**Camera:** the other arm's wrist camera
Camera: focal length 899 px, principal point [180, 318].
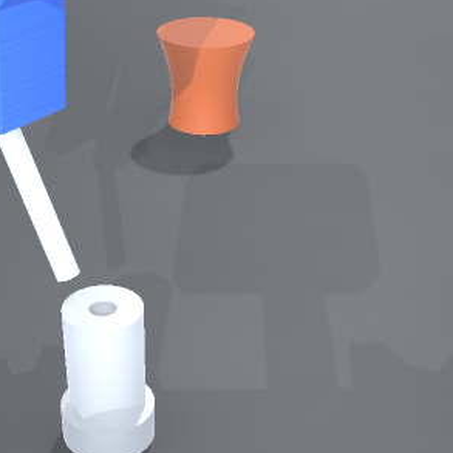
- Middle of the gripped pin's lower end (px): [68, 276]
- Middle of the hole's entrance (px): [102, 307]
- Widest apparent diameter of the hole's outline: 27 px
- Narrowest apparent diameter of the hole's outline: 15 px
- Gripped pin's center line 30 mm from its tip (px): [13, 145]
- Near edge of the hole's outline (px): [103, 315]
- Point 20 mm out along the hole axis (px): [98, 224]
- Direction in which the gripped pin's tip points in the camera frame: [0.34, 0.88, 0.33]
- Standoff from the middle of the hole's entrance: 2.8 mm
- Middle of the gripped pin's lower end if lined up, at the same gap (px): [102, 296]
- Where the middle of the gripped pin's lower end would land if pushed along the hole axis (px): [69, 287]

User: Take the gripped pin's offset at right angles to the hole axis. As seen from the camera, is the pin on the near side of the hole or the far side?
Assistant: far

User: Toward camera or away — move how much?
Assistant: 8.7 mm toward the camera.

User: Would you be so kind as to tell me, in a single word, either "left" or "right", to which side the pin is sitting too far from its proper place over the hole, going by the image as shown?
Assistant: left

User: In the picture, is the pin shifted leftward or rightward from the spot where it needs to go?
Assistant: It's shifted leftward.

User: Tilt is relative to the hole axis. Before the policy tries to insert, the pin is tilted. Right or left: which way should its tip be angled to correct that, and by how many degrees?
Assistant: Left, 18 degrees

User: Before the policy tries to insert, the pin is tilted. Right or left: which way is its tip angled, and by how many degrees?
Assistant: Right, 18 degrees

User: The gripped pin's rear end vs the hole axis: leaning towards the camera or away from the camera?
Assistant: Away

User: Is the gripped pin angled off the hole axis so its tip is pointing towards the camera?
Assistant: Yes
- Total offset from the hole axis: 11.0 mm
